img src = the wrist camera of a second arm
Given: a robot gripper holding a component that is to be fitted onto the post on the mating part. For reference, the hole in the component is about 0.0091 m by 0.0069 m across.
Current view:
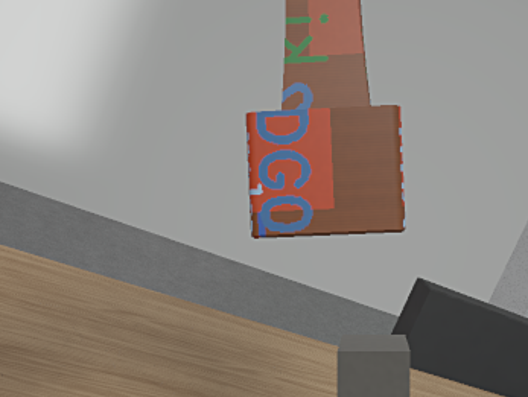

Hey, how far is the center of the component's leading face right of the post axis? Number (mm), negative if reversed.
-3.9

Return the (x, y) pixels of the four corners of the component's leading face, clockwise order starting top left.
[248, 238], [283, 237], [403, 232], [406, 232]

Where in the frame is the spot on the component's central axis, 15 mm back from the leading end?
[330, 103]

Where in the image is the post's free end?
[373, 342]

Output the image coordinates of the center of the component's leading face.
[336, 235]

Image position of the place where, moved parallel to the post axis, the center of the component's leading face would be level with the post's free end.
[336, 325]

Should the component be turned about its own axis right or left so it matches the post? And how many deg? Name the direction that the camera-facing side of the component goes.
Right, 2°

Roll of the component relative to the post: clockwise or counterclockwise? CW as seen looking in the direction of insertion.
Clockwise

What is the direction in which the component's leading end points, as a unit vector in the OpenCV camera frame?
[0.04, 1.00, 0.01]

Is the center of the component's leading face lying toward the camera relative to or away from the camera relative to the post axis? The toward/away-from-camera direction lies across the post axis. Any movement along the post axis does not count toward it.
Away

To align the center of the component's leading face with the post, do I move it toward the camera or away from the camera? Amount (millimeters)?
Toward, 10.5 mm

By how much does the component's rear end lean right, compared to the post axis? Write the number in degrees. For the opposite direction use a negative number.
-2

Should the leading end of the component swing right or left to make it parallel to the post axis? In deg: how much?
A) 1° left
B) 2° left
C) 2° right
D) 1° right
B

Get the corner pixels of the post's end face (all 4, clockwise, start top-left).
[342, 334], [404, 334], [410, 351], [337, 351]

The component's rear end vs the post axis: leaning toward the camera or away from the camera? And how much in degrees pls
0°

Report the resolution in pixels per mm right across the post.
10.3
